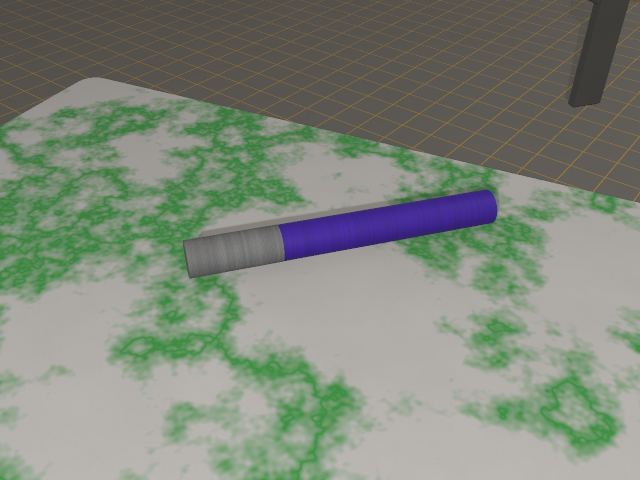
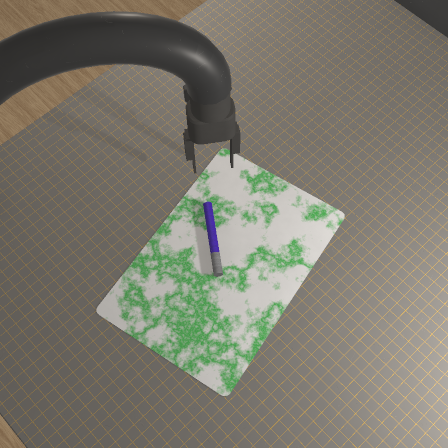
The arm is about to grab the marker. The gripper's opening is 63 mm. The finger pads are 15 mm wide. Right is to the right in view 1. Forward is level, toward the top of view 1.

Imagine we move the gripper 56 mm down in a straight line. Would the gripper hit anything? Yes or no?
Yes
